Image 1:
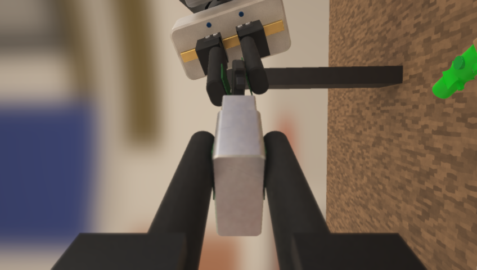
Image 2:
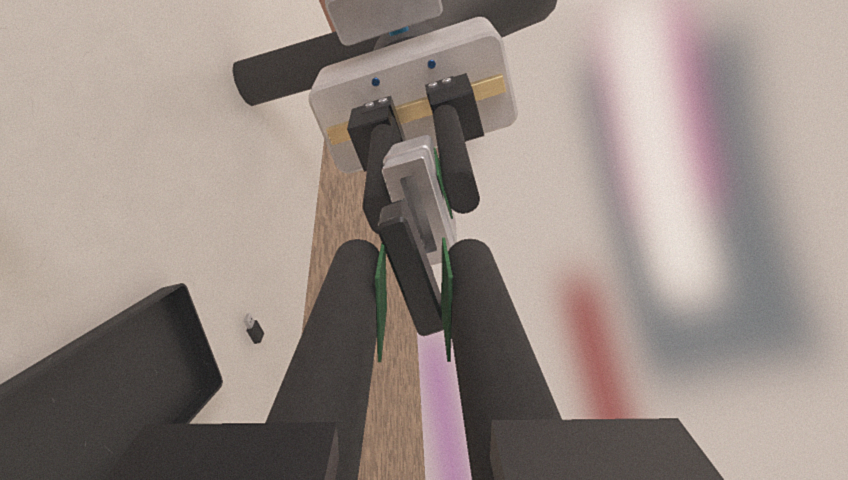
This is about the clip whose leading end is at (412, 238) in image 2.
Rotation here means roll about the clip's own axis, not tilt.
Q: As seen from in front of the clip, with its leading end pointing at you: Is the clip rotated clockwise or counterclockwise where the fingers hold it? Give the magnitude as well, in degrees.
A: 19.3 degrees clockwise
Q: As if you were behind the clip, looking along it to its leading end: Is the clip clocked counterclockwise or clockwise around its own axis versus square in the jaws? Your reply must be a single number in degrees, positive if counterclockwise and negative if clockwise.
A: 19.3
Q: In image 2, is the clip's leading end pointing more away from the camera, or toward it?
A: Away
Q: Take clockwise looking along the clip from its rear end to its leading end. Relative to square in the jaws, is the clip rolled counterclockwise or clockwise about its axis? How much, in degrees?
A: 19.3 degrees counterclockwise
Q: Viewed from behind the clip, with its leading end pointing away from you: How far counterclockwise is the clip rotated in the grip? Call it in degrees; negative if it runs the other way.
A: 19.3
